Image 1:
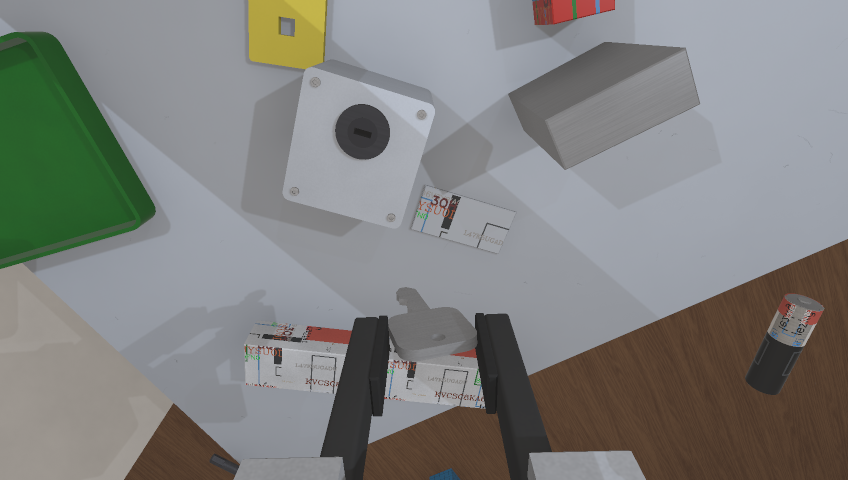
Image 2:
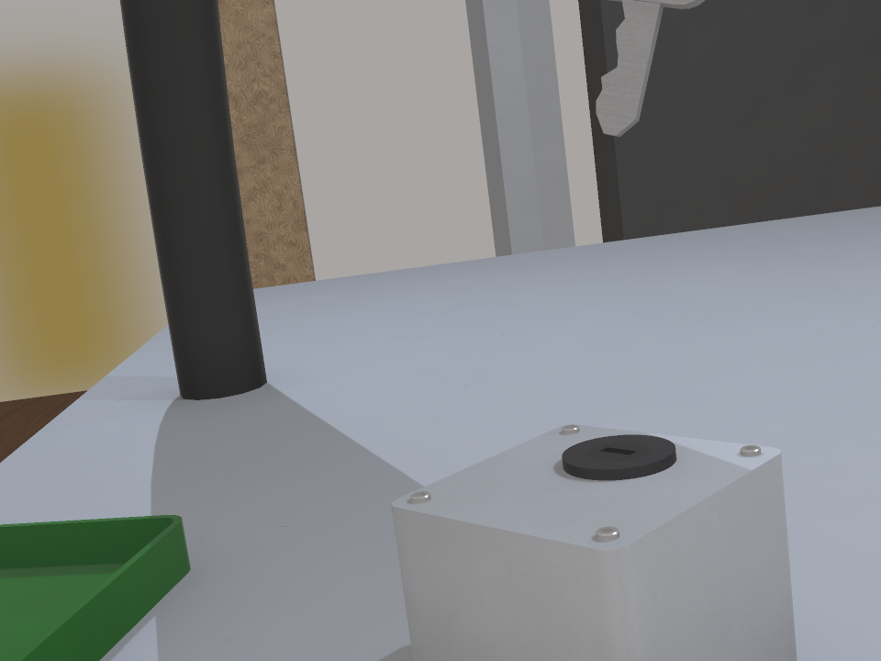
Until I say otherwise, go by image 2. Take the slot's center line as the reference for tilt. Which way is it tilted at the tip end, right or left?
left

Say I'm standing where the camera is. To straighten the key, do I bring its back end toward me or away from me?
Toward

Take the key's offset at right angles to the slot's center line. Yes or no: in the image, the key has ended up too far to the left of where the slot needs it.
No

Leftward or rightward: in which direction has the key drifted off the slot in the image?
Rightward

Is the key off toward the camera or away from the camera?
toward the camera

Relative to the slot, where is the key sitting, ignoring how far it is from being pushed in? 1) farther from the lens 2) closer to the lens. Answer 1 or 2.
2

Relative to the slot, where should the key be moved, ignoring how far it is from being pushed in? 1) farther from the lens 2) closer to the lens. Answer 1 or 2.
1
